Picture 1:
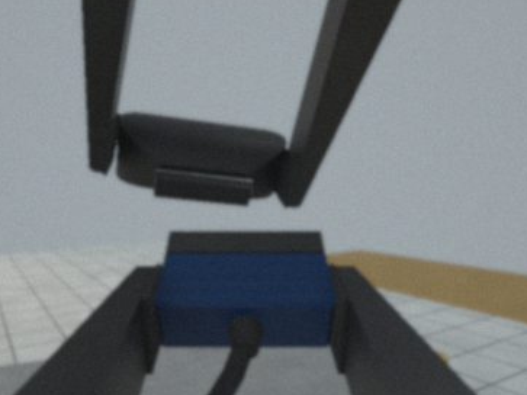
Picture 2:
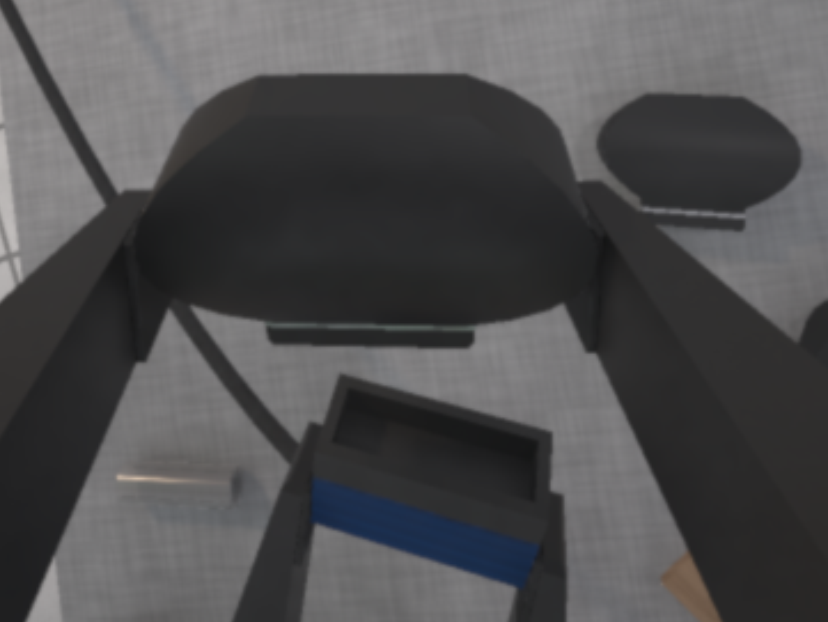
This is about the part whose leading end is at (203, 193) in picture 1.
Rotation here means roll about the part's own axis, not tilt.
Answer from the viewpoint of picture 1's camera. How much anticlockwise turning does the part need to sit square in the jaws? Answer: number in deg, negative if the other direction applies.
-4

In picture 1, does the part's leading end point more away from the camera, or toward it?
Toward

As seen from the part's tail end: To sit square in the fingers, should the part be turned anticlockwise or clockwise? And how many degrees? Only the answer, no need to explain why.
Anticlockwise, 4 deg

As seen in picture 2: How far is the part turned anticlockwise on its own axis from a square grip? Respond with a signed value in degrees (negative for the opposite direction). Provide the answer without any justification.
-4
